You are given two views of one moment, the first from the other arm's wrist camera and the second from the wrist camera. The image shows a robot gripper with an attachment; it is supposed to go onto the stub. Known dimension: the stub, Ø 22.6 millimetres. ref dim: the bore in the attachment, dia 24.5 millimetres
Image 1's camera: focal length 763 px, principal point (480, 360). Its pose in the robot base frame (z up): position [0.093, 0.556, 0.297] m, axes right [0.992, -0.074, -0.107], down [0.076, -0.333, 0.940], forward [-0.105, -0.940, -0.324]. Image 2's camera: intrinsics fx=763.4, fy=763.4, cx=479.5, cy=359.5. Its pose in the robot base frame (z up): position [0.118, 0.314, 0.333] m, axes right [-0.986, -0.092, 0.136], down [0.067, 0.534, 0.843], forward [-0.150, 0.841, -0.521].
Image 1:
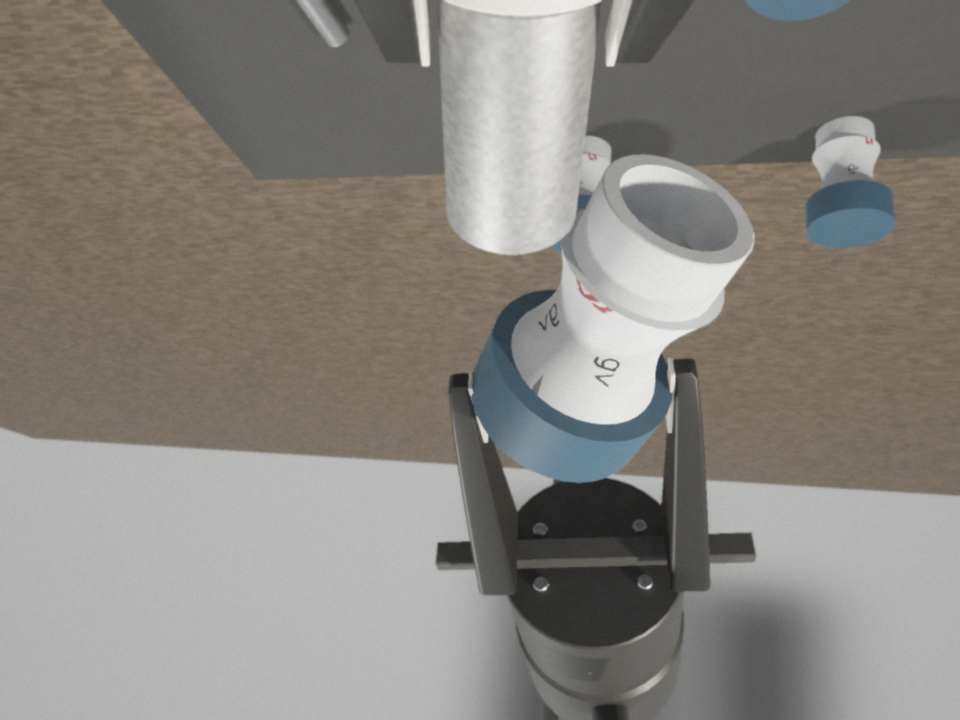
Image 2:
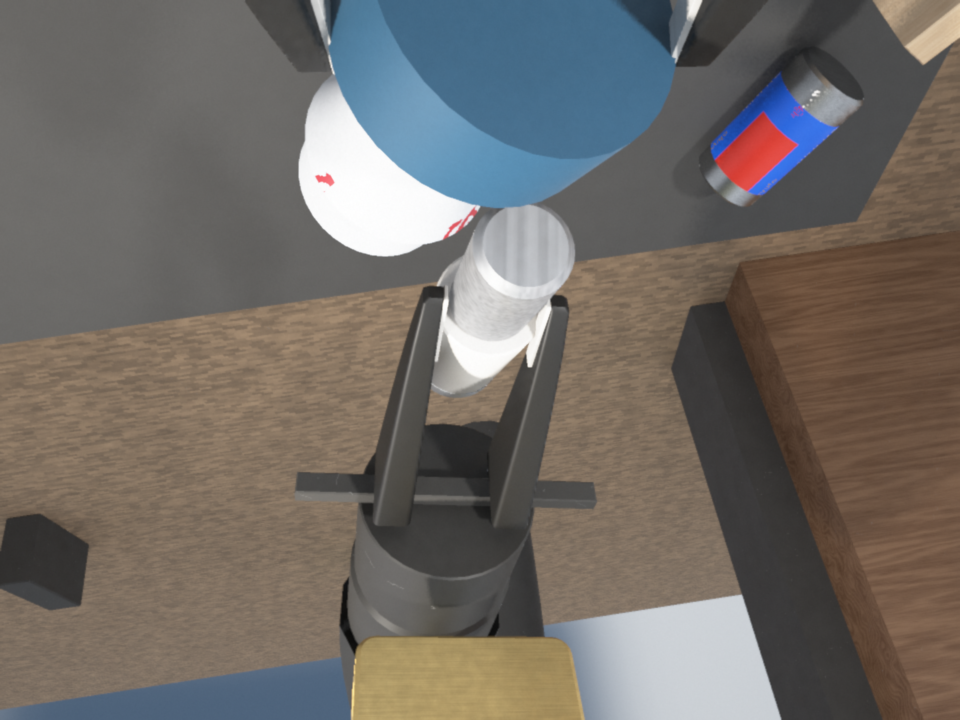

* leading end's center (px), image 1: (679, 206)
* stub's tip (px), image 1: (510, 218)
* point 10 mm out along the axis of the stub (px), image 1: (509, 260)
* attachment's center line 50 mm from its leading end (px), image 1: (579, 367)
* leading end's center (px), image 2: (375, 181)
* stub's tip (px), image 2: (526, 245)
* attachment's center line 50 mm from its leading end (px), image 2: (485, 51)
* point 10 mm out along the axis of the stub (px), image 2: (537, 227)
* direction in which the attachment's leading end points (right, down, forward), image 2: [-0.44, 0.17, 0.88]
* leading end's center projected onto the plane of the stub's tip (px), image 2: (375, 191)
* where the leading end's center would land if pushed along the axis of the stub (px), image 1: (684, 186)
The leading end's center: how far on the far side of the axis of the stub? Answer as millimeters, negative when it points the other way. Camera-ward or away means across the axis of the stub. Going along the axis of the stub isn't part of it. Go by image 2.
+0.4
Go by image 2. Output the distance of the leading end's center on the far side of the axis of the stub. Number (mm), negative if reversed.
+0.4
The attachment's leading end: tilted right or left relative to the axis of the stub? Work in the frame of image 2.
left
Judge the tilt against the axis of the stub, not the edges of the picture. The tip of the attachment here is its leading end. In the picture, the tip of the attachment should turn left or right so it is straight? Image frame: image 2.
right
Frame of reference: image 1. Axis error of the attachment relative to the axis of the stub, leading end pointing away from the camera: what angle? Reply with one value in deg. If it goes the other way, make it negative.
+4
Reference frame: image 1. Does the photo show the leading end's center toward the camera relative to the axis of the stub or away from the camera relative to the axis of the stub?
away
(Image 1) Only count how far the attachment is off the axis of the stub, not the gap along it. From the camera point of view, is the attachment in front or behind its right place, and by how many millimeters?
Behind, 15.1 mm
